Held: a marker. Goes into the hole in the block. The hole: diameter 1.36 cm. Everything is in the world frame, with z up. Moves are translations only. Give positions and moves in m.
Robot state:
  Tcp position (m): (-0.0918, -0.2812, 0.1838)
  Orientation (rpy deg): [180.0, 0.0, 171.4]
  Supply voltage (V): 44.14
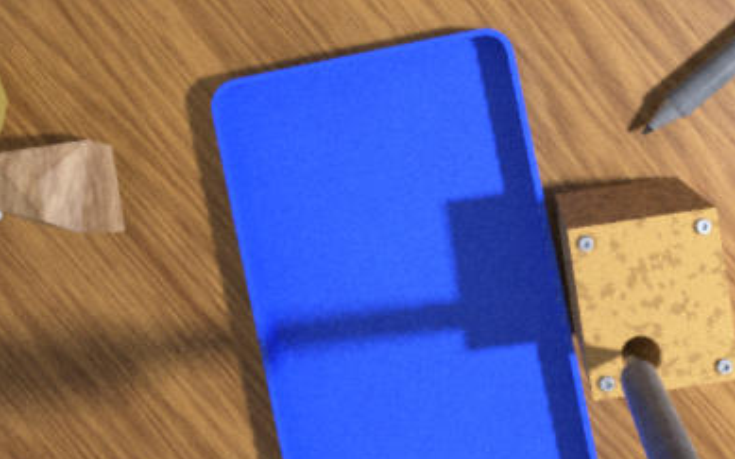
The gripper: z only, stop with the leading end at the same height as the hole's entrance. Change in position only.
(0.0000, 0.0000, -0.0016)

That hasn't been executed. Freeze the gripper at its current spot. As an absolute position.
(-0.0918, -0.2812, 0.1838)

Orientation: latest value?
[180.0, 0.0, 171.4]
